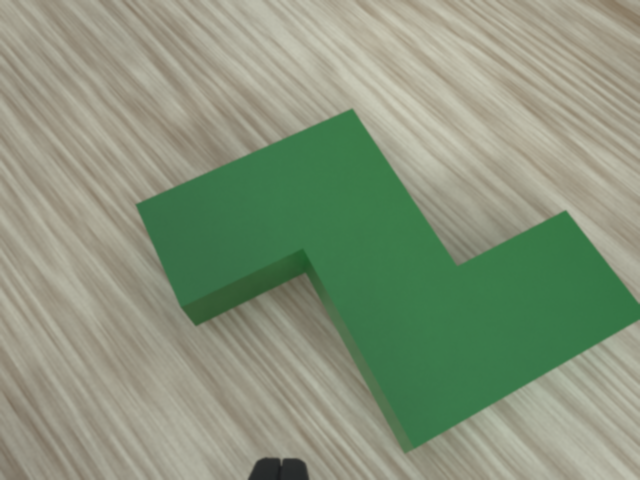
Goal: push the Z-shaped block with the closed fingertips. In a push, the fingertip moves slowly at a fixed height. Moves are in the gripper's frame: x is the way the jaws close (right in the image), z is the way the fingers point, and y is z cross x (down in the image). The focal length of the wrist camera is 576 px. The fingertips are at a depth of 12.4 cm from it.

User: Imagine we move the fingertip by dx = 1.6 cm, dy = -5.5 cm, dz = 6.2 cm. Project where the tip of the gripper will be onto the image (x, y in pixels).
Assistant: (358, 140)

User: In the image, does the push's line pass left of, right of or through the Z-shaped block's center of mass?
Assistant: Left of it

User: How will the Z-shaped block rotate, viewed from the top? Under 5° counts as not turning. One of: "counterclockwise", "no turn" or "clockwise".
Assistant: clockwise

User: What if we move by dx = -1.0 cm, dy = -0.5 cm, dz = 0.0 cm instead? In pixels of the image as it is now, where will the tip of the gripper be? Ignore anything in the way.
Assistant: (235, 445)
